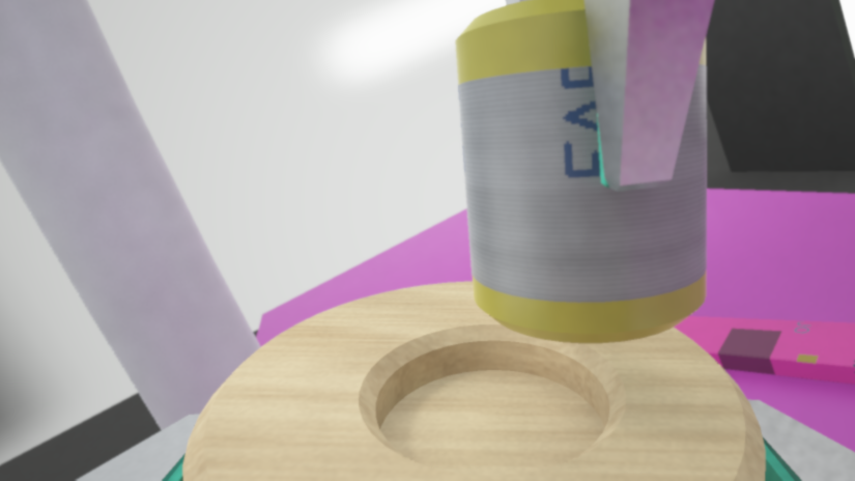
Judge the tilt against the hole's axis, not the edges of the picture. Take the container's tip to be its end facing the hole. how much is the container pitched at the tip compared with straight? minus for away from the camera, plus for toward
+2.5°
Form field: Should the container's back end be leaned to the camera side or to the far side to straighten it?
The back end should be leaned 2.5° to the camera side.
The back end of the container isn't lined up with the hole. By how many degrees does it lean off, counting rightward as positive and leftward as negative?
-3.8°
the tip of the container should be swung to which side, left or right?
left
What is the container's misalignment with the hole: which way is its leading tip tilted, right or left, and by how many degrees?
Right, 3.8 degrees
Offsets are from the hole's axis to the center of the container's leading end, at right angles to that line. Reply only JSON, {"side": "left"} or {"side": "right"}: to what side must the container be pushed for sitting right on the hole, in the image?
{"side": "left"}
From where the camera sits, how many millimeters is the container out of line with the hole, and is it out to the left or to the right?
12.3 mm, to the right
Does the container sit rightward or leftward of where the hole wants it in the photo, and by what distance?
Rightward, 12.3 mm
